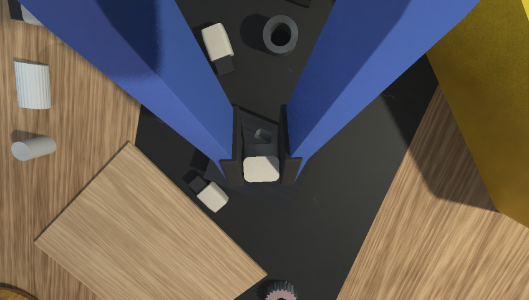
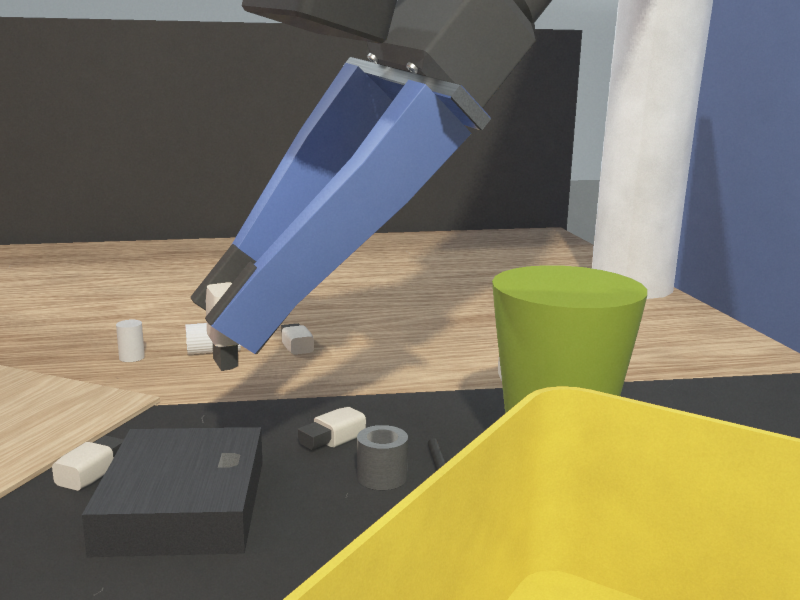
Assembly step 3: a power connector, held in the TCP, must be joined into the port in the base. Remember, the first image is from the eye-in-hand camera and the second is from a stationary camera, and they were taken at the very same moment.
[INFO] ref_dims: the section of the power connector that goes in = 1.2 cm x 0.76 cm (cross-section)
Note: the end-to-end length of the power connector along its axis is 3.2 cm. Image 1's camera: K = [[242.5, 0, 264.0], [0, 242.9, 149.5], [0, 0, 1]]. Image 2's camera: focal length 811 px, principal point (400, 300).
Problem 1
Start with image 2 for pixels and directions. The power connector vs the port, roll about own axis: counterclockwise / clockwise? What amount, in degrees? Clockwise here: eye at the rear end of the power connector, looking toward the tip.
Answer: Counterclockwise, 23.6 deg

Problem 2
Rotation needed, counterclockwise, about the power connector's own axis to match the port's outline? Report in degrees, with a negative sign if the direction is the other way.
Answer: -23.6

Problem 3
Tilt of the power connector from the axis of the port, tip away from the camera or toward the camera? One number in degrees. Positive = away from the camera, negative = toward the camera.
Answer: 4.5

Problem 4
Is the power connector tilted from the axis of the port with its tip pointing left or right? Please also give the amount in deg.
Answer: Left, 1.3 deg

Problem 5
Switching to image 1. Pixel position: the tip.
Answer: (260, 150)

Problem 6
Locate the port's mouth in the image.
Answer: (264, 135)

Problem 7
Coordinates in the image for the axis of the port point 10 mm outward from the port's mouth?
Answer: (263, 138)

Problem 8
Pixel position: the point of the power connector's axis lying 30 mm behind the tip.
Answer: (261, 167)

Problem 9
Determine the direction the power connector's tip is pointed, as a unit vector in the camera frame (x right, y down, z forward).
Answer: [-0.02, -0.25, 0.97]

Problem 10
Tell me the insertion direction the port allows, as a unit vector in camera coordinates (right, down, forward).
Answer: [0.06, -0.25, 0.97]

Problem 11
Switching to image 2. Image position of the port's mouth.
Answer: (229, 460)

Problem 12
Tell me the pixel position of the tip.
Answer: (226, 363)

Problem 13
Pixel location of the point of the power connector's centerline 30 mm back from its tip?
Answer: (224, 294)

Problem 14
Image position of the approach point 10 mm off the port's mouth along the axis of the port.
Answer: (228, 438)

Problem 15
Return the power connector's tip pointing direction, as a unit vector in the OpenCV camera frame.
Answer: [-0.06, 0.93, 0.36]

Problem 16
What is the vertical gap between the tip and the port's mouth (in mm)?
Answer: 43.5 mm

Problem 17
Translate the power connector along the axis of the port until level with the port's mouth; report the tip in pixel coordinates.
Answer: (231, 460)

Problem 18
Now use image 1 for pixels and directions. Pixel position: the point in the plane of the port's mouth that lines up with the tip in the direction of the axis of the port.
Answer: (265, 134)
